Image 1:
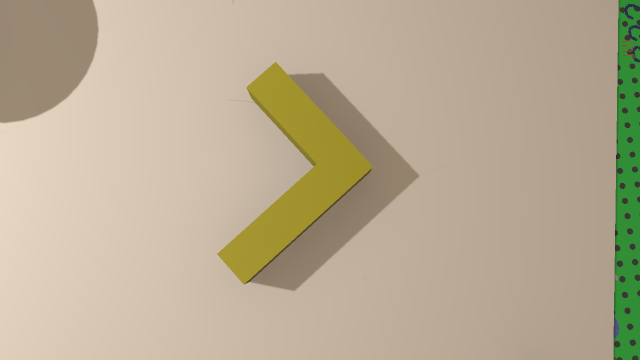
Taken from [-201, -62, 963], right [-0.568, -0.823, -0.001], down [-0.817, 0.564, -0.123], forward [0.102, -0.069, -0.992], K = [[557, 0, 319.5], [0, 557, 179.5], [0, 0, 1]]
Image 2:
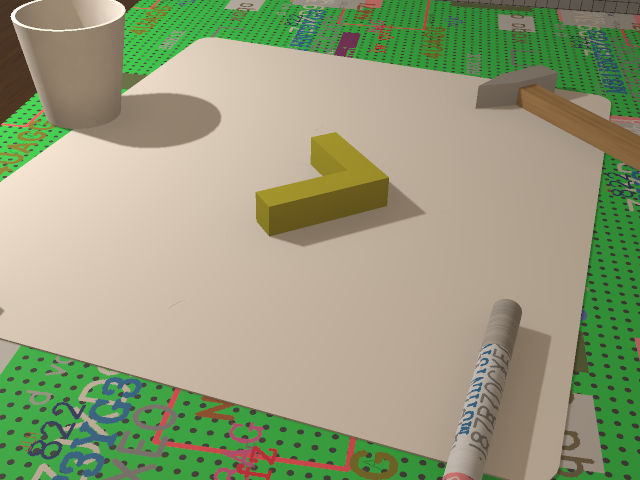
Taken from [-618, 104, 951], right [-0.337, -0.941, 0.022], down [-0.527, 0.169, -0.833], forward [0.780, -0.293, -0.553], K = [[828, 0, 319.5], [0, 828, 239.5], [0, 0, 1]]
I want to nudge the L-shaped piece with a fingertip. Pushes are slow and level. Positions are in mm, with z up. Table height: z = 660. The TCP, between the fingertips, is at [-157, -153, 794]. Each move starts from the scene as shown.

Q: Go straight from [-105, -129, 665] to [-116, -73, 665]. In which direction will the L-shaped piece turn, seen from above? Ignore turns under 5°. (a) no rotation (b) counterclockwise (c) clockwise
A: b

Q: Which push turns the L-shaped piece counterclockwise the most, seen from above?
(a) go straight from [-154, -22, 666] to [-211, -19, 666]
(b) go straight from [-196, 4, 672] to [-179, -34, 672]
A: (a)

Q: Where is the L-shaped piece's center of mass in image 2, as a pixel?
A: [330, 185]

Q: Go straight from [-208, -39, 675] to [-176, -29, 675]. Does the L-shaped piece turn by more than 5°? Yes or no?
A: Yes

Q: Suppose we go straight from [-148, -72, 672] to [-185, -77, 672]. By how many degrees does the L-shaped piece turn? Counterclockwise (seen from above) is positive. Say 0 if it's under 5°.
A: 0

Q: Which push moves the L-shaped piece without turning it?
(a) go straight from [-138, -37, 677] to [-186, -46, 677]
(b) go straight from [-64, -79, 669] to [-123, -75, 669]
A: (b)

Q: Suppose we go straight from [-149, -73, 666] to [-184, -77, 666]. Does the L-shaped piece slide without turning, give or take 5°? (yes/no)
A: yes

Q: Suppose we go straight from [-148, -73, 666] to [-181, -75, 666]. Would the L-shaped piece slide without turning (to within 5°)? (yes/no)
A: yes
